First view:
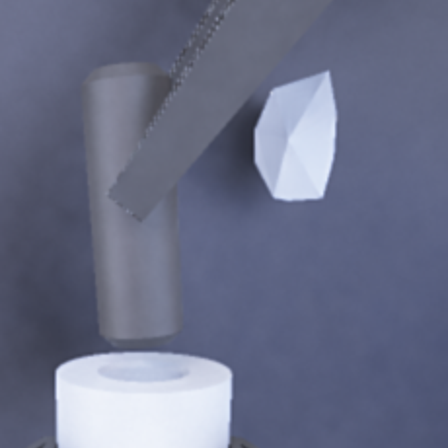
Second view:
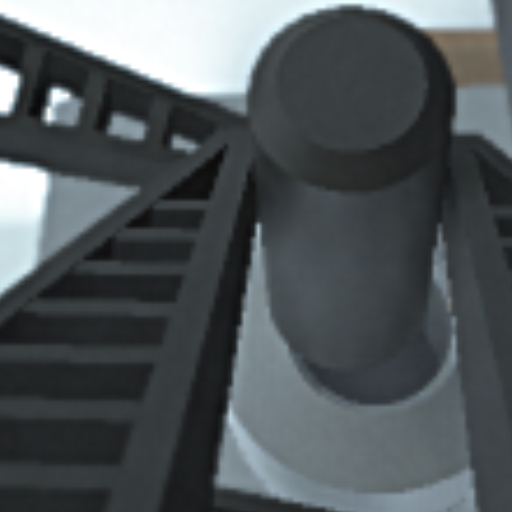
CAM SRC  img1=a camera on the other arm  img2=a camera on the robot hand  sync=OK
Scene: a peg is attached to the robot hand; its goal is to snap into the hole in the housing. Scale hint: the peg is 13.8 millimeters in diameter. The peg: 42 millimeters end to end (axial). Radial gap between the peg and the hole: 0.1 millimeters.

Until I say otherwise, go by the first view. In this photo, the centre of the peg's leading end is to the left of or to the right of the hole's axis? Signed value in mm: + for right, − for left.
0
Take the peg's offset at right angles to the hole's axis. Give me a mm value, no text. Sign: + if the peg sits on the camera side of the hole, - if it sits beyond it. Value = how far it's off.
2
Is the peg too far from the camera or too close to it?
Too close to the camera, by 2 mm.
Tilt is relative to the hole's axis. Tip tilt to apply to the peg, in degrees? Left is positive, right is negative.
+4°
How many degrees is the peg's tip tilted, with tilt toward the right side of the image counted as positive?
4°
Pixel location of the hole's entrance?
[143, 370]
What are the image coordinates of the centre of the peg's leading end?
[142, 341]
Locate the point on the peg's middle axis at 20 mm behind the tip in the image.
[134, 217]
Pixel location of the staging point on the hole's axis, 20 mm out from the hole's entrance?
[144, 251]
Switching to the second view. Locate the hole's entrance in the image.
[374, 324]
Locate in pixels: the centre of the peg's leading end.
[347, 300]
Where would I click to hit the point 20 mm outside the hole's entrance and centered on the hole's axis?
[379, 259]
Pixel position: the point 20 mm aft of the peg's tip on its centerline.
[349, 211]
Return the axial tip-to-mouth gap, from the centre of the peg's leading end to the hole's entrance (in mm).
5 mm
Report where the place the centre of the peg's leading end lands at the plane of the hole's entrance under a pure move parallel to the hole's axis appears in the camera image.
[347, 317]
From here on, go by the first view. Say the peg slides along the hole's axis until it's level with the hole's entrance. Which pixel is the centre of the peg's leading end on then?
[141, 374]
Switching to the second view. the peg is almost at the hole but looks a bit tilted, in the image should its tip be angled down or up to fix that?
its tip should be angled up.
